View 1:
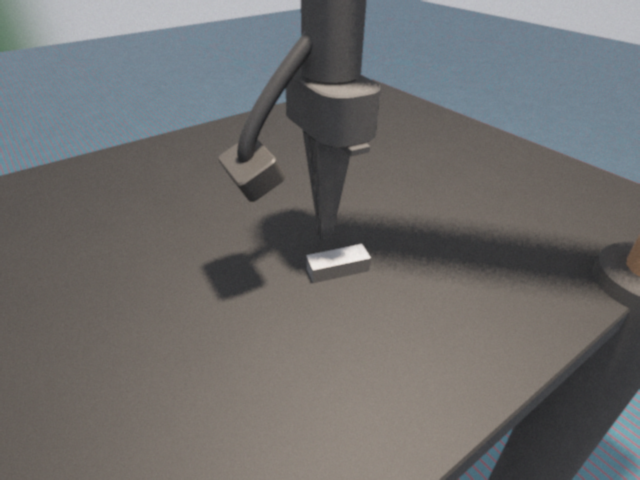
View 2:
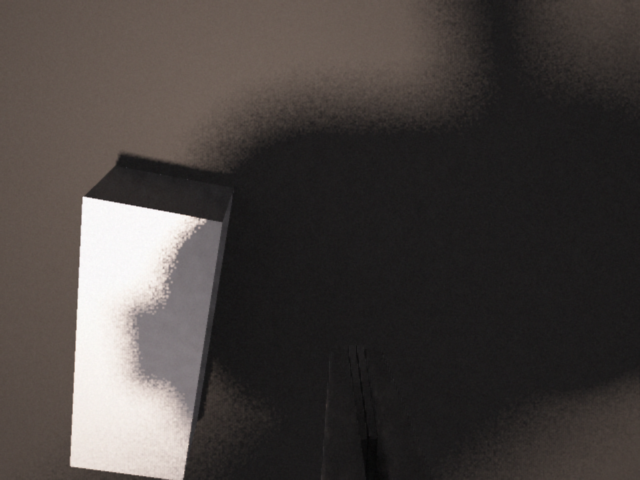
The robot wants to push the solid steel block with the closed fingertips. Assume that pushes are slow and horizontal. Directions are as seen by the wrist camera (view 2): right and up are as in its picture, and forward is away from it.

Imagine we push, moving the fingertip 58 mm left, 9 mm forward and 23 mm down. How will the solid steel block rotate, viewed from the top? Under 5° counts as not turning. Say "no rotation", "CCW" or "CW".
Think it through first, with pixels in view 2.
The push goes from [354, 367] to [83, 466].
In view 2, it goes mostly left.
The center of mass is at [150, 330]. Projected to the push's height, it's at [148, 335].
The push's line passes below the center of mass.
Pushing left, below the center of mass, turns it clockwise.
Answer: CW

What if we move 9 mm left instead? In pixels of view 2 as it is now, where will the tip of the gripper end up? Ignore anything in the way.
[310, 367]
